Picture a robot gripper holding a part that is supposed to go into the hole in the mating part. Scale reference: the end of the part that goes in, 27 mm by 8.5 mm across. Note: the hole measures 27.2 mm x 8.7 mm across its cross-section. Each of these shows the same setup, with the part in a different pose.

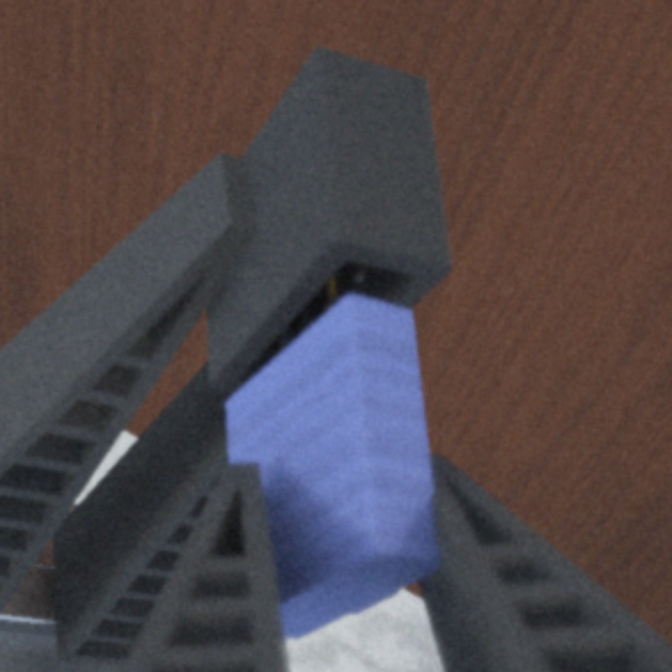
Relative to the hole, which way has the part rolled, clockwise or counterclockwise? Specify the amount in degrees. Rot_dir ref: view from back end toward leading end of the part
Clockwise, 5.1 degrees
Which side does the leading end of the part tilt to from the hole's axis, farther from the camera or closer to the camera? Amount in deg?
0.0 degrees
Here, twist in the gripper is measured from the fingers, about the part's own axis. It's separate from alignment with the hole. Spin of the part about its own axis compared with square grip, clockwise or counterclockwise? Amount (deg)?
Clockwise, 28.9 degrees

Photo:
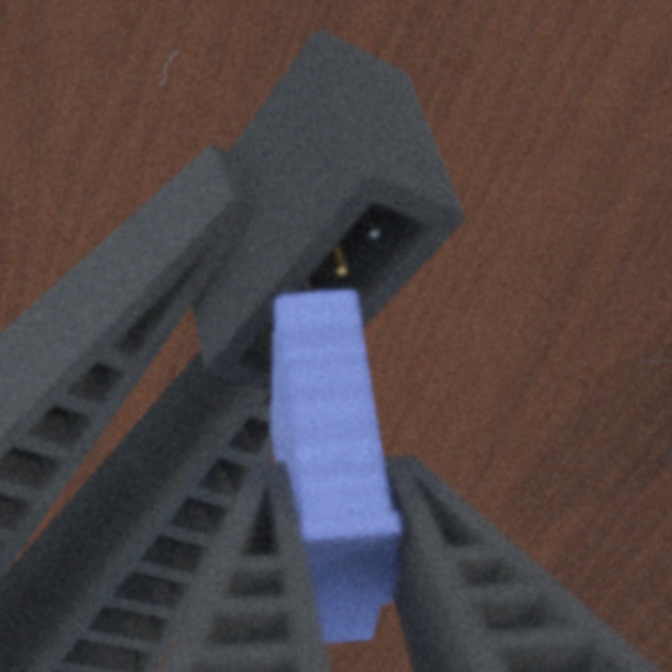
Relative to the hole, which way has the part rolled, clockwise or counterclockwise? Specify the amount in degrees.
Counterclockwise, 34.1 degrees
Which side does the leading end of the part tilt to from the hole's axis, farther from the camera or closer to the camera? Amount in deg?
Closer, 4.9 degrees
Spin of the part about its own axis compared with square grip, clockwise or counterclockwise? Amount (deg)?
Counterclockwise, 0.2 degrees

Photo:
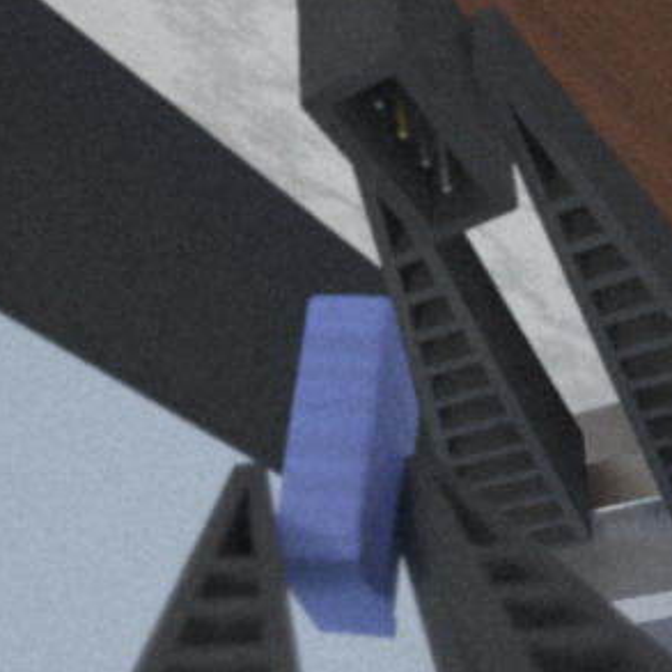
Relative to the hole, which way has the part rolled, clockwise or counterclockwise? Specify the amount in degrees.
Clockwise, 21.8 degrees
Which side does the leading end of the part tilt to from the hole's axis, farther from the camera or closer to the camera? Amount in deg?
Closer, 5.5 degrees
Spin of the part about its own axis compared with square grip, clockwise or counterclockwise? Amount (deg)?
Counterclockwise, 14.7 degrees

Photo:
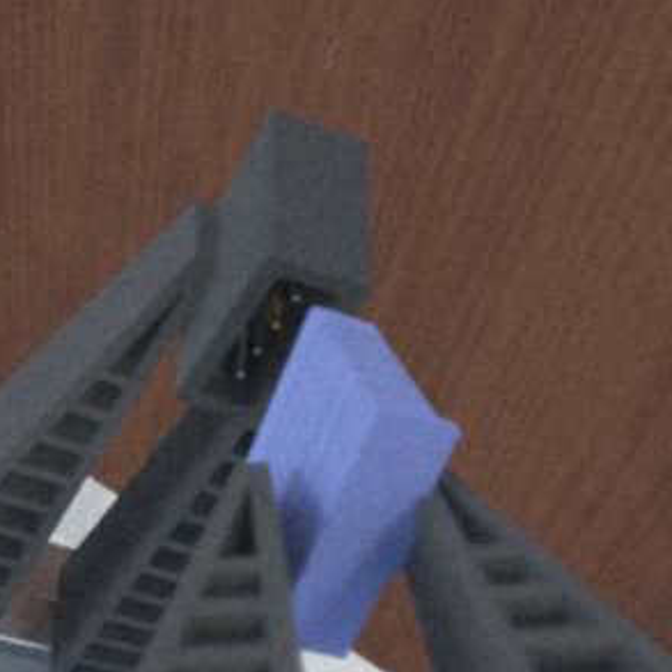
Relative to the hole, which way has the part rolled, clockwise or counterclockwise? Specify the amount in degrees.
Clockwise, 0.6 degrees
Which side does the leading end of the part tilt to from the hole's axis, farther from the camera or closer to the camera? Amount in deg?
Farther, 29.6 degrees
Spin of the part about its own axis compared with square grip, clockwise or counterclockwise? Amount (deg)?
Clockwise, 22.8 degrees
